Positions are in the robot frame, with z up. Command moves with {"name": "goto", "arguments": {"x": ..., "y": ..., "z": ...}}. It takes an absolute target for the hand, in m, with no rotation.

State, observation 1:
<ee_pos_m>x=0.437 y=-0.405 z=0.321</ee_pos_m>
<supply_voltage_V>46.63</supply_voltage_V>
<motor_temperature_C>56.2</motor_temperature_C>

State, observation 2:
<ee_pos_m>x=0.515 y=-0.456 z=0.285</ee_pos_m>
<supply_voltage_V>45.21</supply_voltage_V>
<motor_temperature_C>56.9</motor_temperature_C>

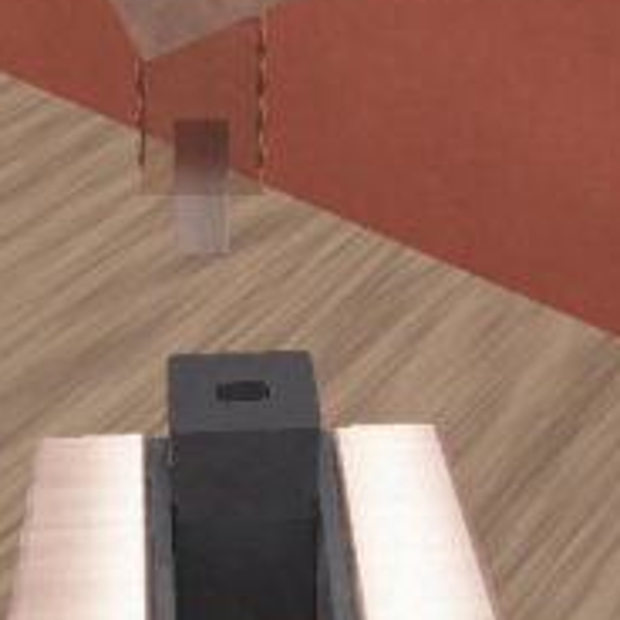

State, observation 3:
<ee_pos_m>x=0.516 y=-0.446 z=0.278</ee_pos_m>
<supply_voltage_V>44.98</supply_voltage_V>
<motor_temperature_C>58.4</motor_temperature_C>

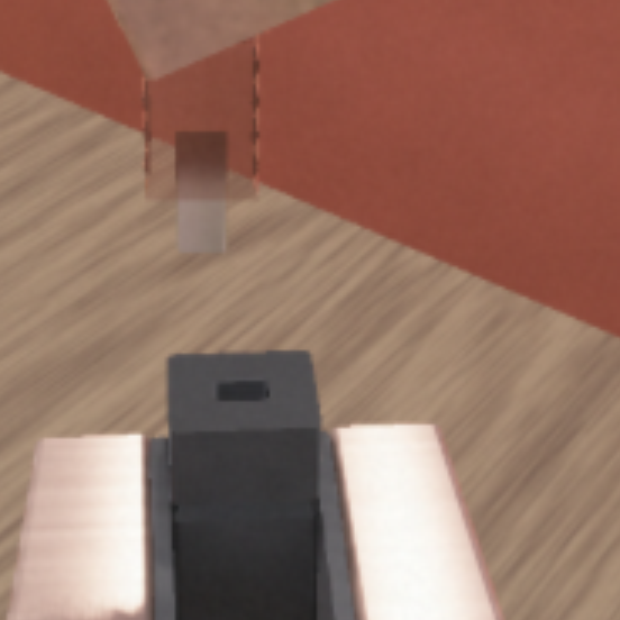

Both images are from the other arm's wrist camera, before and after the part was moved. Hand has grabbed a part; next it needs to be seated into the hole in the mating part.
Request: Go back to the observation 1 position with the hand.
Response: {"name": "goto", "arguments": {"x": 0.437, "y": -0.405, "z": 0.321}}

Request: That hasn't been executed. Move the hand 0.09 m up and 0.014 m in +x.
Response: {"name": "goto", "arguments": {"x": 0.530, "y": -0.446, "z": 0.368}}
